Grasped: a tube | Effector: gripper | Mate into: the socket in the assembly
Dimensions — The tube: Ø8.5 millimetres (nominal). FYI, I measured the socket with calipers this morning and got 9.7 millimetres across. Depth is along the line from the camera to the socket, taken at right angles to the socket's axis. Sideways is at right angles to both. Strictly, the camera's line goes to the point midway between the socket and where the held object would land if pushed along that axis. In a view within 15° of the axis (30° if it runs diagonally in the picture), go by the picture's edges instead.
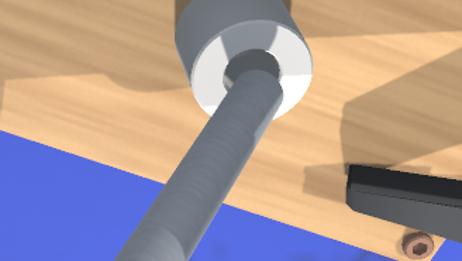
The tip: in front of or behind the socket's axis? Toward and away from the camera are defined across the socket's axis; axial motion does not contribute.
Behind

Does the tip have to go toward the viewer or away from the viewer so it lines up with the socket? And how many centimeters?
0.14 cm toward

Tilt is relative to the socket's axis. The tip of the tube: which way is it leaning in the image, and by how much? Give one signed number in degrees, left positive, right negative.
-25°

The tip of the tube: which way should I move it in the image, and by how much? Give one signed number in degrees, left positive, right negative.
25°

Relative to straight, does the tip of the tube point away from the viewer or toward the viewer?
away
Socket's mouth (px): [252, 74]
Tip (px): [258, 92]
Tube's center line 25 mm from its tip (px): [215, 160]
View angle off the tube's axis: 30°
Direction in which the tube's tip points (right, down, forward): [0.48, -0.41, 0.77]
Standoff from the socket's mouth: 0.35 cm
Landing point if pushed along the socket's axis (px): [253, 82]
